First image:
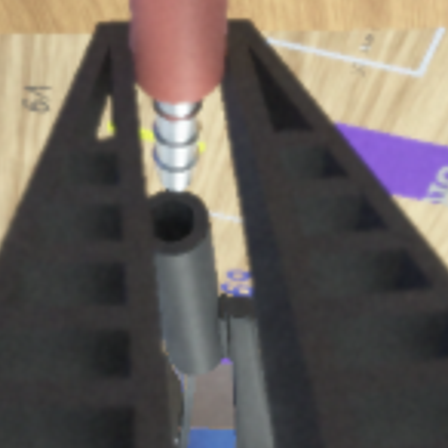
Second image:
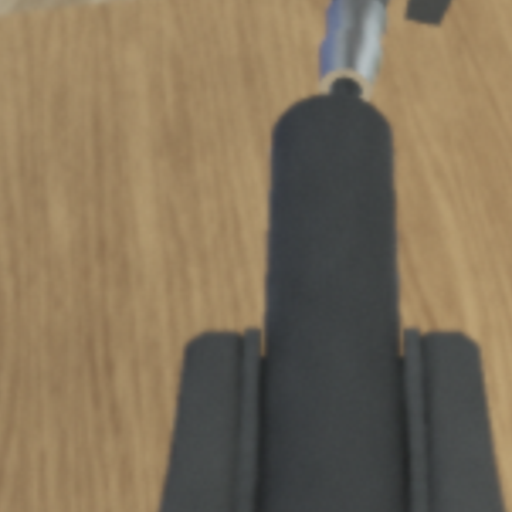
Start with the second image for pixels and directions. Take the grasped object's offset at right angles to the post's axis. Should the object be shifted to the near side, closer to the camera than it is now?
No

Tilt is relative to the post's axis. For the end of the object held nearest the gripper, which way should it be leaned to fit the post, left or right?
left

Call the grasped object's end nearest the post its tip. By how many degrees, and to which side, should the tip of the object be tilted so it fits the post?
6° to the right
